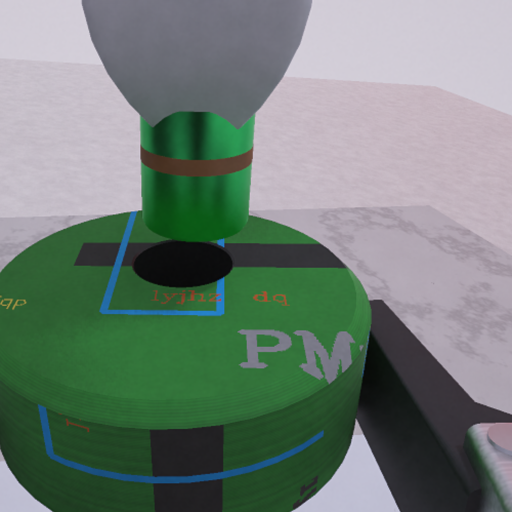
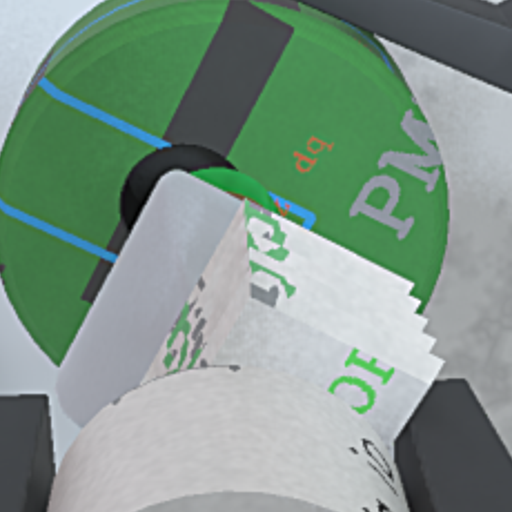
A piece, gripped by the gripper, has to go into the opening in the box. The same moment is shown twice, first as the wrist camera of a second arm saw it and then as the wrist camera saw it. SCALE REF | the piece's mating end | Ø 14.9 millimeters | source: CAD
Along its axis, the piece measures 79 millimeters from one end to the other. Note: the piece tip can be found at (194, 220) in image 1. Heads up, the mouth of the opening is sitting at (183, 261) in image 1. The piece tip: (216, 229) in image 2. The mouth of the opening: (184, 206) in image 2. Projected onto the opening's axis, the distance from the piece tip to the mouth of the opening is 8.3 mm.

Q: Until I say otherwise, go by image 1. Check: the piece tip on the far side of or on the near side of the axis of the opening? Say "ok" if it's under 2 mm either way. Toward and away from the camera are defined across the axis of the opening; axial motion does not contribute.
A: Near side
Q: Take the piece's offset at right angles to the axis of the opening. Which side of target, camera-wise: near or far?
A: Near.
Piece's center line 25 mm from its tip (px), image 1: (199, 30)
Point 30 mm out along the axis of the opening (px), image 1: (178, 54)
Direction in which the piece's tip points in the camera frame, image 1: [0.00, 0.87, 0.48]
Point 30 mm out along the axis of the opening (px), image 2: (181, 313)
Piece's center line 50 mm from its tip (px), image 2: (223, 438)
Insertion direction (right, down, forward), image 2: [-0.02, -0.44, 0.90]
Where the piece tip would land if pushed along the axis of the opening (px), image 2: (215, 203)
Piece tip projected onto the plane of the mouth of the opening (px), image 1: (195, 271)
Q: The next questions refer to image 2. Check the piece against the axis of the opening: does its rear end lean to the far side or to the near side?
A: Near side
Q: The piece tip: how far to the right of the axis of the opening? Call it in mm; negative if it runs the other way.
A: 4
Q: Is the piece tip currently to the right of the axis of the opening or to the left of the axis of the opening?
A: Right
